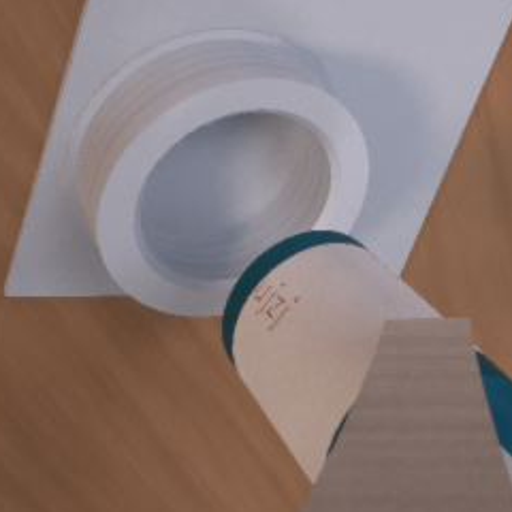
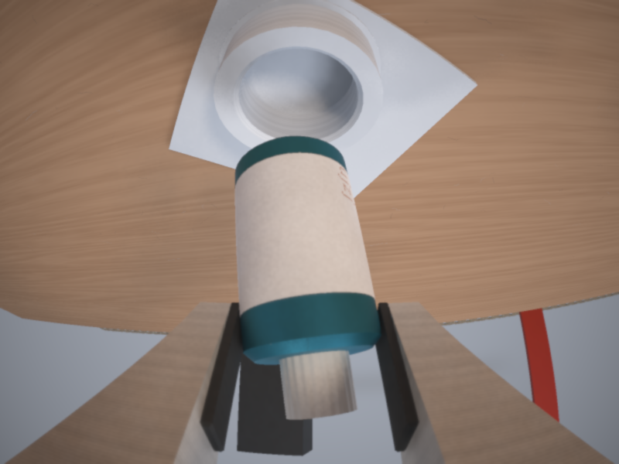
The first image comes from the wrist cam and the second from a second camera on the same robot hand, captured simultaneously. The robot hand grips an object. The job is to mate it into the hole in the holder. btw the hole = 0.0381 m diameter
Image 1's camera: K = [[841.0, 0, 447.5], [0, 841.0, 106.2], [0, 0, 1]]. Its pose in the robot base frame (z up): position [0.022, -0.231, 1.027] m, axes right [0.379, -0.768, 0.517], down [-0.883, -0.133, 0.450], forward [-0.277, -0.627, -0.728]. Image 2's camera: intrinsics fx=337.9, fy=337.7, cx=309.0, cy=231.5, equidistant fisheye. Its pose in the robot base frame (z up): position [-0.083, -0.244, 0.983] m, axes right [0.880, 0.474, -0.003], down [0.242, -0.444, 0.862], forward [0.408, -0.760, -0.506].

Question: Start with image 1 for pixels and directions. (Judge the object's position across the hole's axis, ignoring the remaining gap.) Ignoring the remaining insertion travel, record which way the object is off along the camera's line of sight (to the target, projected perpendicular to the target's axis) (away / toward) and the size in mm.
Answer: Away, 1 mm
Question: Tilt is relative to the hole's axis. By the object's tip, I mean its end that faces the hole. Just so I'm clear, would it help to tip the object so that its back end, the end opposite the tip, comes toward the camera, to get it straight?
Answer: No
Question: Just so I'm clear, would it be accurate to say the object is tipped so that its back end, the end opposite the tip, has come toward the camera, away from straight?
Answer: Yes
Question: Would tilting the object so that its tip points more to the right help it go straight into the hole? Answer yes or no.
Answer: yes
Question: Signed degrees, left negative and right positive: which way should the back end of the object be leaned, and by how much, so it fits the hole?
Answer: -6°
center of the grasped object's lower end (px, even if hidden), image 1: (298, 301)
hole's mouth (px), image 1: (244, 204)
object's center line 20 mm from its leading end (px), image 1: (354, 366)
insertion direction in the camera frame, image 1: [-0.52, -0.45, 0.73]
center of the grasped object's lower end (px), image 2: (289, 167)
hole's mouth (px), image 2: (298, 102)
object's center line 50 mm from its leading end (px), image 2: (316, 370)
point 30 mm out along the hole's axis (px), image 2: (295, 174)
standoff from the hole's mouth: 28 mm
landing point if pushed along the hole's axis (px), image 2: (293, 101)
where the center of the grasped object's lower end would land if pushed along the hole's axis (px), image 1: (241, 211)
